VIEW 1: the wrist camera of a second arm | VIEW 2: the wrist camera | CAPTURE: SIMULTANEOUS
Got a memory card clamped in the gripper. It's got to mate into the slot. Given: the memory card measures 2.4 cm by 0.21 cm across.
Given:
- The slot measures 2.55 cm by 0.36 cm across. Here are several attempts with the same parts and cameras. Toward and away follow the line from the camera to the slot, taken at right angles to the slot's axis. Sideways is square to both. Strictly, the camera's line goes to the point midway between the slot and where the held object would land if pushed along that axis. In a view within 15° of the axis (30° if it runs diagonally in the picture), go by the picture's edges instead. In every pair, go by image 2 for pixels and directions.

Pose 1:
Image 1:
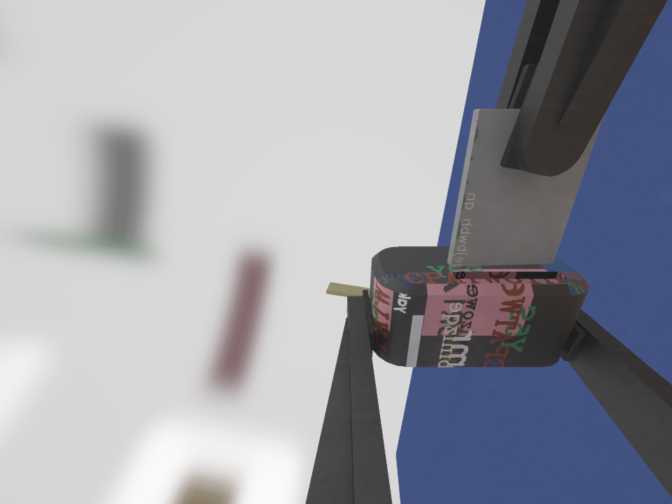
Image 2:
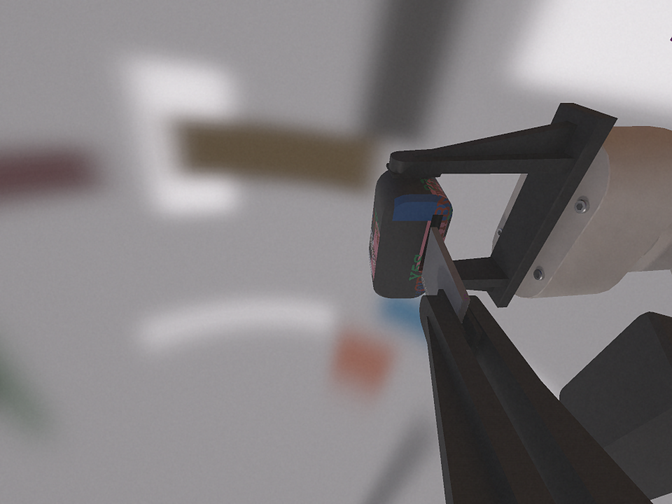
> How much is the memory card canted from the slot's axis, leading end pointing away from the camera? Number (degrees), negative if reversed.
0

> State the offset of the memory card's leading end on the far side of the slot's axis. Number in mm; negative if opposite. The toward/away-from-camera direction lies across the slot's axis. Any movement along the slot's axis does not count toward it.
2
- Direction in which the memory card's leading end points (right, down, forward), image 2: [0.00, -0.64, 0.77]
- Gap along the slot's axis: 3 mm

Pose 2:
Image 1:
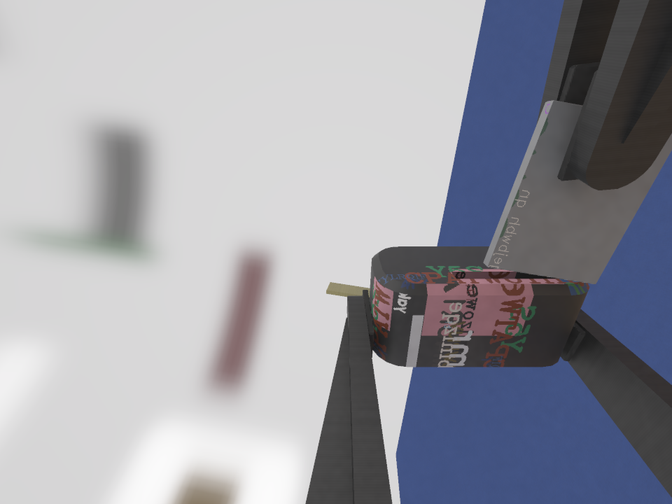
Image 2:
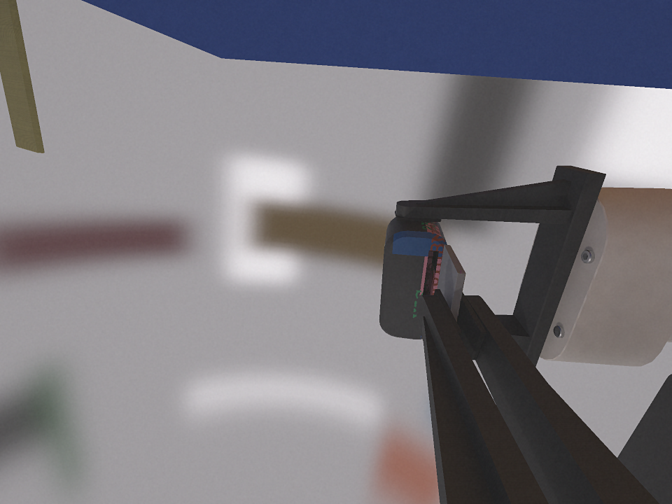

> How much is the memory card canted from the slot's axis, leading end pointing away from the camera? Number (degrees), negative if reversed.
9

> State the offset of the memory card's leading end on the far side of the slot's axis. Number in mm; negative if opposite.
-3
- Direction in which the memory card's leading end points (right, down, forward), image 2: [0.24, -0.25, 0.94]
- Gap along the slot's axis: 2 mm

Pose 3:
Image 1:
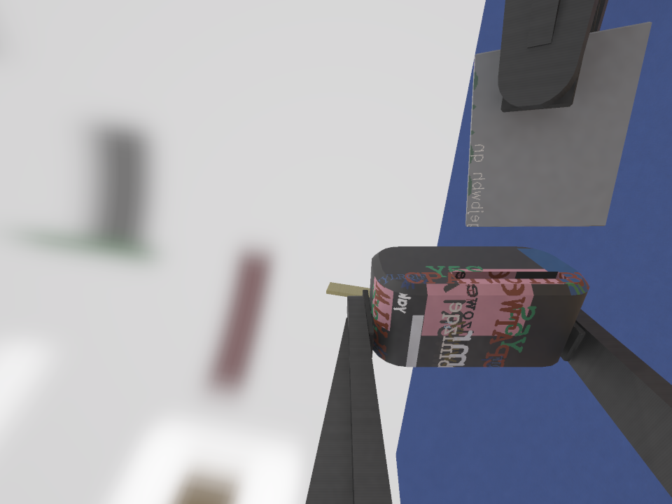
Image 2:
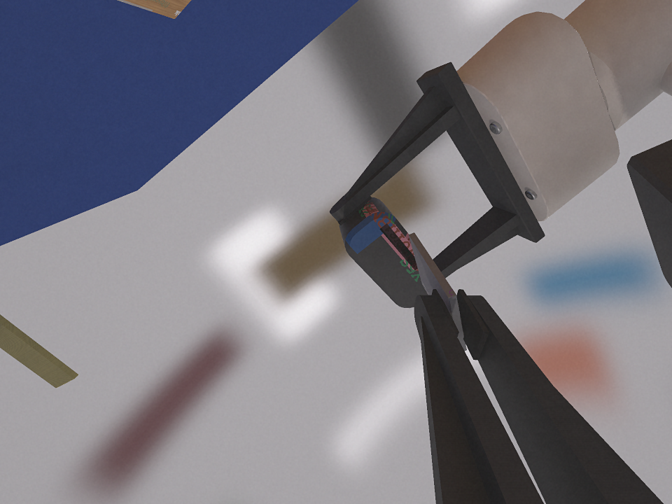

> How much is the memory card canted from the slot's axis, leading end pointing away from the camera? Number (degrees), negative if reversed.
-6
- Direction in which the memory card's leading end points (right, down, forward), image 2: [-0.11, -0.55, 0.83]
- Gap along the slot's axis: 13 mm

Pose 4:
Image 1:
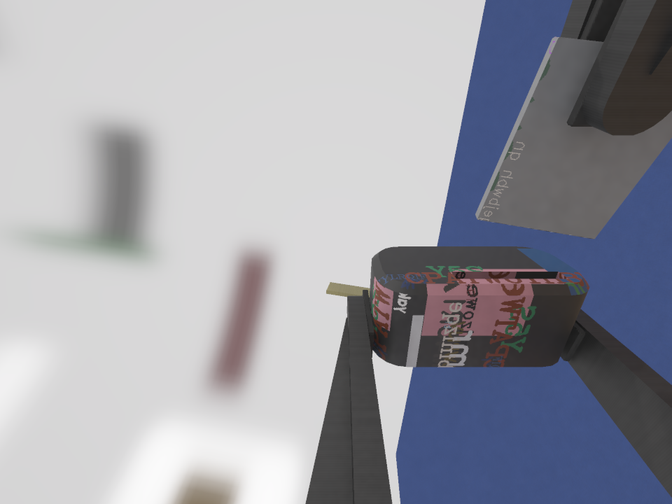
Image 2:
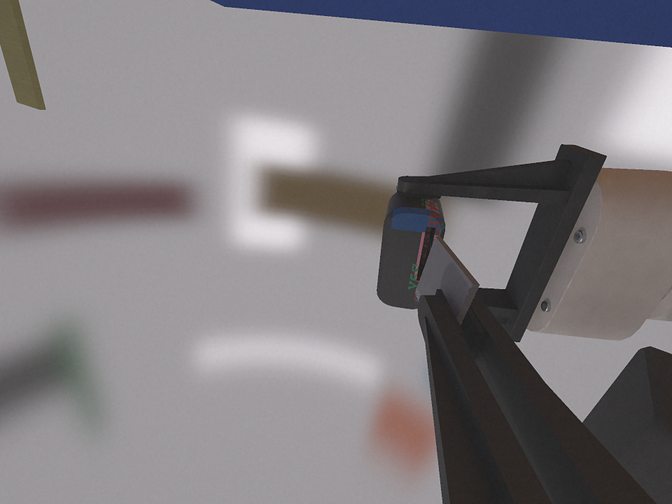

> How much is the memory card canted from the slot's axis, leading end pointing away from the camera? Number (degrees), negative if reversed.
3

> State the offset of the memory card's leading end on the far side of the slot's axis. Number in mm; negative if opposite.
-2
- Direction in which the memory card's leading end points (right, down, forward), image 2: [0.01, -0.42, 0.91]
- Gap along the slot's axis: 12 mm

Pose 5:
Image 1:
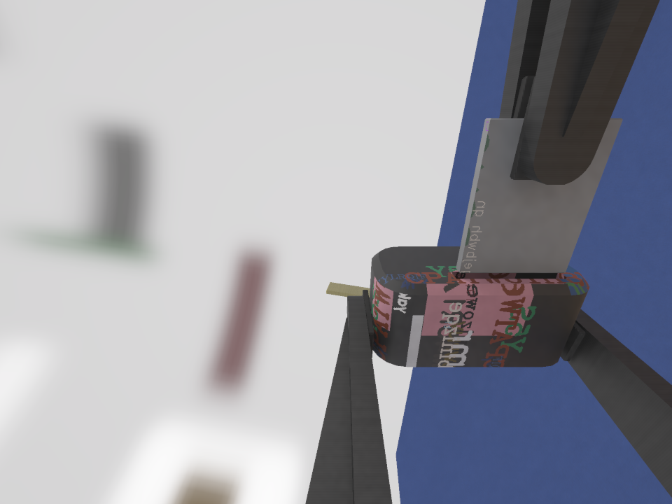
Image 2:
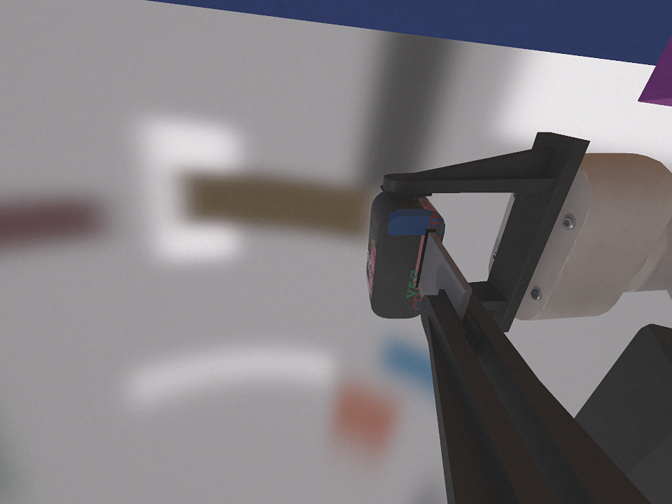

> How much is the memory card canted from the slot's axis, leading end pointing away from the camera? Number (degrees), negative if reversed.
0

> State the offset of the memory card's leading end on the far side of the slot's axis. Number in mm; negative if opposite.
0
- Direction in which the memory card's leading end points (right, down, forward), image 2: [-0.01, -0.51, 0.86]
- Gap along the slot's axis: 1 mm

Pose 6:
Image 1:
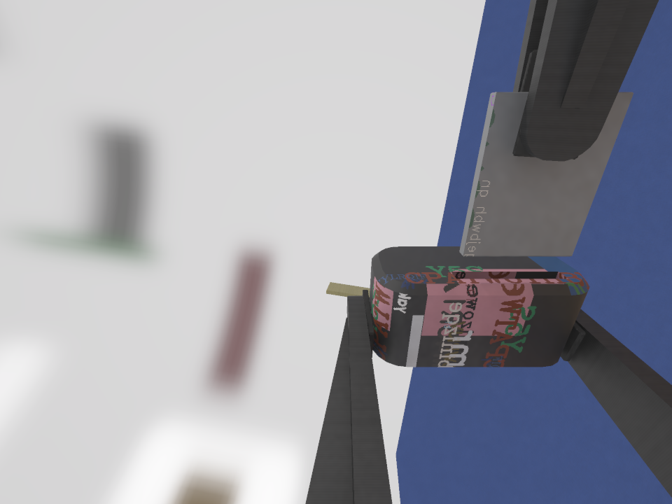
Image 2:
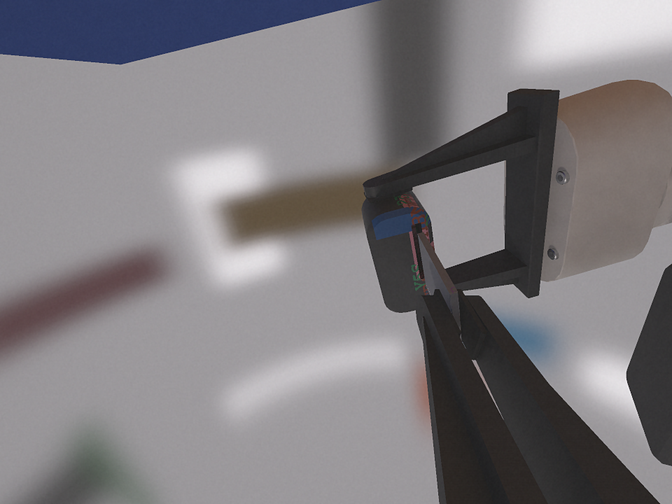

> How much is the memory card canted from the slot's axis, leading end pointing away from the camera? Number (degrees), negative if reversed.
0
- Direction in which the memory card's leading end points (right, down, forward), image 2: [-0.02, -0.53, 0.85]
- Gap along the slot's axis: 5 mm
